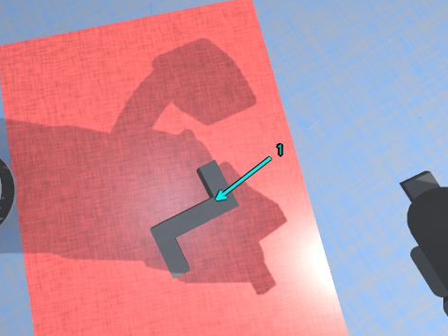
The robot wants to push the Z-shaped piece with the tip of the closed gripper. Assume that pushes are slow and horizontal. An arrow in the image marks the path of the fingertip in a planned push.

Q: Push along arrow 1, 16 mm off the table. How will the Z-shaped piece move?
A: It slides along with almost no turn.
